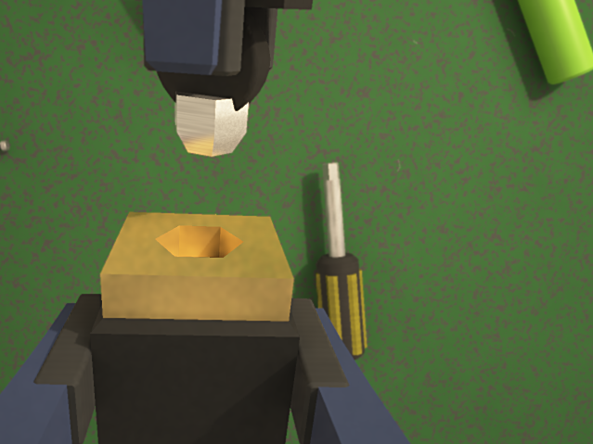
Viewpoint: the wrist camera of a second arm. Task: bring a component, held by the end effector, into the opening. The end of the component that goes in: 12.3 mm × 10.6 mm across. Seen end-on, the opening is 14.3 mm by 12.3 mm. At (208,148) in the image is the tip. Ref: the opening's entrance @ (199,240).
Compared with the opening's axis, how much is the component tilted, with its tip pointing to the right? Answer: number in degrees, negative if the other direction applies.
0
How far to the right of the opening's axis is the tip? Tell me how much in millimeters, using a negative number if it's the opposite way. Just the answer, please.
1.0
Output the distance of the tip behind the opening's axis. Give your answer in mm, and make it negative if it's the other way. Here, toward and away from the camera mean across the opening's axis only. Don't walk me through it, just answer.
5.7
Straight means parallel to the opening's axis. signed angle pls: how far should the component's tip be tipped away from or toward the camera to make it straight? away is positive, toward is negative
-5°
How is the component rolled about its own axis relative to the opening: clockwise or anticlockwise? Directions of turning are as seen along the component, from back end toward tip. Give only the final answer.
Clockwise
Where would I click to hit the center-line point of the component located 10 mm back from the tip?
(211,84)
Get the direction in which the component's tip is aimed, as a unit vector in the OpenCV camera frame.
[-0.06, 0.89, 0.45]
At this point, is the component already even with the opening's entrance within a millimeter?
No
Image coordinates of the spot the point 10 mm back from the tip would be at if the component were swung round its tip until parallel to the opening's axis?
(211,83)
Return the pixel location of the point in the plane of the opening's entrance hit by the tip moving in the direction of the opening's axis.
(205,227)
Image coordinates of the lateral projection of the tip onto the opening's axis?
(202,156)
